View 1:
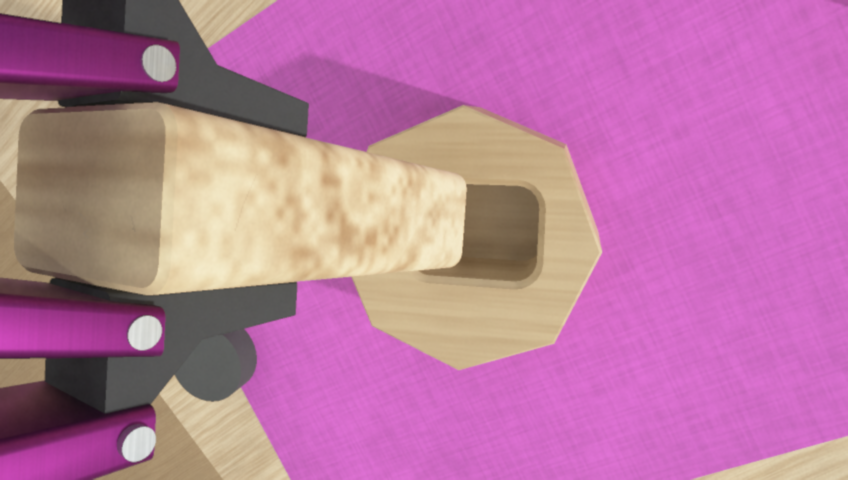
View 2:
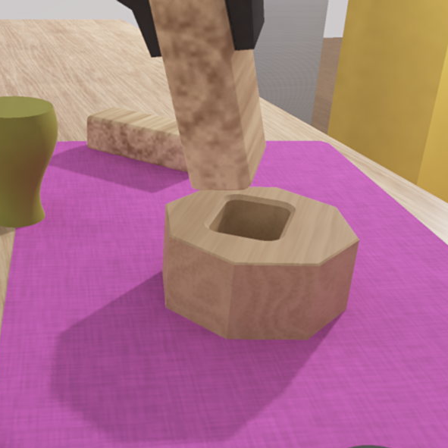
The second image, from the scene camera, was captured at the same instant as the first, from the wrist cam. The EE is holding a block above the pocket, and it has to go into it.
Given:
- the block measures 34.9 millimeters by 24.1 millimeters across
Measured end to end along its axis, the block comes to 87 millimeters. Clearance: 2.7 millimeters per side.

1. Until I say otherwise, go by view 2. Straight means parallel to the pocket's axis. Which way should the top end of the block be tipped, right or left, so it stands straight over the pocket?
It should be tipped right.

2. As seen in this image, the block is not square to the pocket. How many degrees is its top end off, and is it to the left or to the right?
13 degrees, to the left

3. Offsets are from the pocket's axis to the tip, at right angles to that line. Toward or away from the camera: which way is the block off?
Toward the camera

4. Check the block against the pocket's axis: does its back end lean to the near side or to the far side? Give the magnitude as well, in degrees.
12 deg to the near side

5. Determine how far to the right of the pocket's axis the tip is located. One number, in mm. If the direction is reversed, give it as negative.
-10.9

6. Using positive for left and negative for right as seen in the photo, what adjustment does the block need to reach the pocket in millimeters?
-10.9 mm

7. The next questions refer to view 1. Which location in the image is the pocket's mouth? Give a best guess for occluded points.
[470, 233]

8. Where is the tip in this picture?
[406, 217]

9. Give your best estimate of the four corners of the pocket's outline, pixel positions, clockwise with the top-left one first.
[407, 182], [539, 187], [535, 284], [407, 275]

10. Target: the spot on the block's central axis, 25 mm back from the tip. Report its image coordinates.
[350, 213]

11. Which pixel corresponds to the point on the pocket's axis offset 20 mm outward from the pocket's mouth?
[457, 247]

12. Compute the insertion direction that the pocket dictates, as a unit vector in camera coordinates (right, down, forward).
[0.25, -0.20, 0.95]

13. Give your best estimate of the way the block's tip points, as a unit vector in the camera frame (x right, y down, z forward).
[0.48, 0.00, 0.88]

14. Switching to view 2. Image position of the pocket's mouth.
[251, 215]

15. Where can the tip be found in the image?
[229, 166]

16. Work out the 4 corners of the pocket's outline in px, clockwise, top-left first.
[229, 193], [293, 204], [276, 241], [205, 227]

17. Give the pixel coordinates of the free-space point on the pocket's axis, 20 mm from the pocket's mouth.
[256, 172]

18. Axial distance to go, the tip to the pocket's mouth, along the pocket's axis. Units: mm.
25.2 mm

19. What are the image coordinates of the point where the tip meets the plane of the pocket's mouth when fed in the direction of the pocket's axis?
[224, 223]

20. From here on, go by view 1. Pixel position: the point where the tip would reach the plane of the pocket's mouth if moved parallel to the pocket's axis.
[429, 204]

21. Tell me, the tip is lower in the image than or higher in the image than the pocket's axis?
higher

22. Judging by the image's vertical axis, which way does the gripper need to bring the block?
Down
